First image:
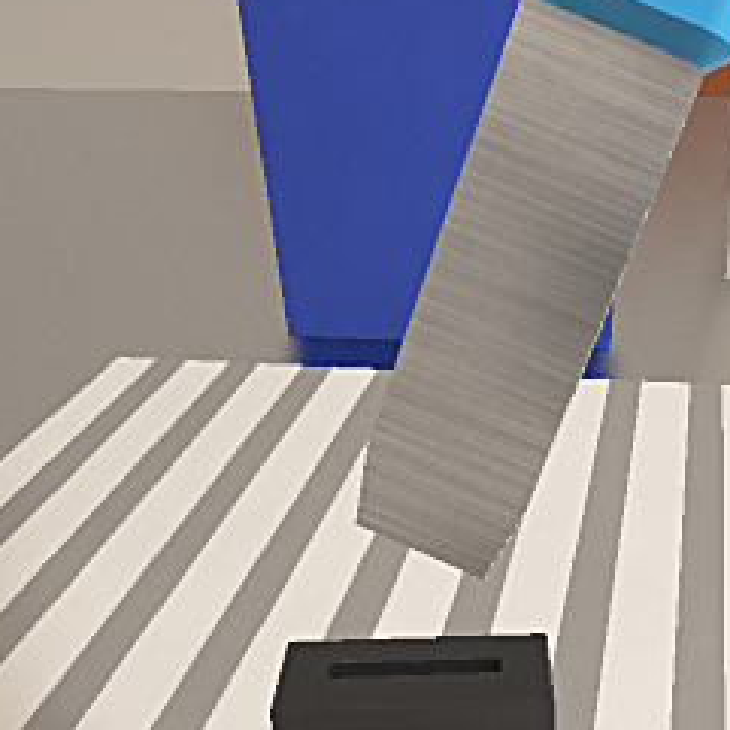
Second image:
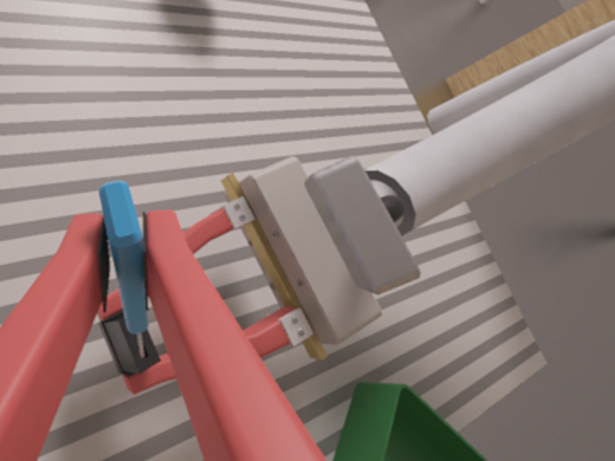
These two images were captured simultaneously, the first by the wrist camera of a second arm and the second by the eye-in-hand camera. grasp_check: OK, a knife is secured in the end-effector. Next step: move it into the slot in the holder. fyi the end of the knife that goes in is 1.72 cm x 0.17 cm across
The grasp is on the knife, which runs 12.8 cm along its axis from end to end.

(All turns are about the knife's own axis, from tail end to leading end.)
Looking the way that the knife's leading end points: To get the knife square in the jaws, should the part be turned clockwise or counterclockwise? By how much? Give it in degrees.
clockwise, 12.5 deg
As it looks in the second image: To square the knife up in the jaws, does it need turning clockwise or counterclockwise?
clockwise
